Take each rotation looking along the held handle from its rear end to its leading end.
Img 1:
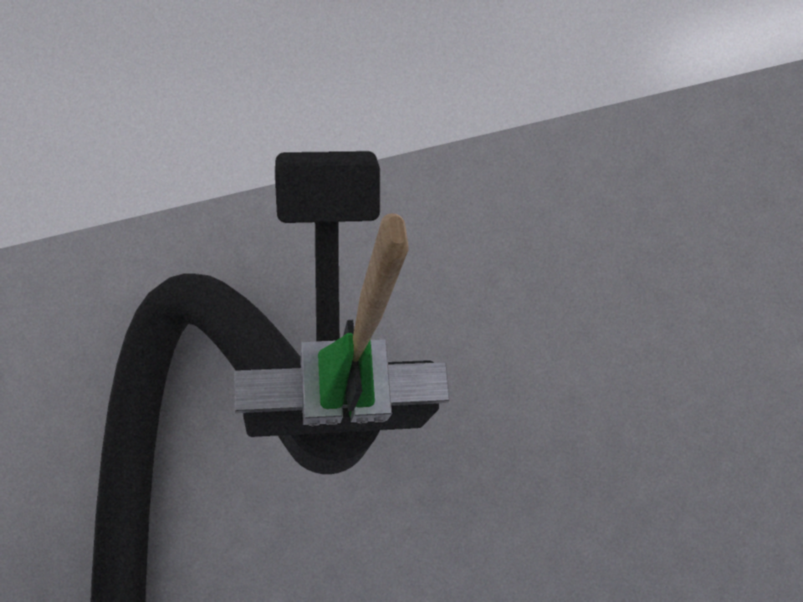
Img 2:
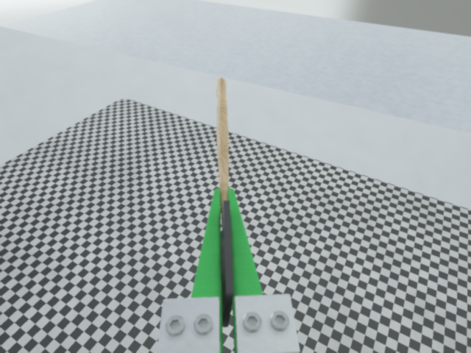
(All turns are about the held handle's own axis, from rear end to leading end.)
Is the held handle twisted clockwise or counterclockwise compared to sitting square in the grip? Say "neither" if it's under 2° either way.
Clockwise
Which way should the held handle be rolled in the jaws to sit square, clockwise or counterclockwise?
Counterclockwise
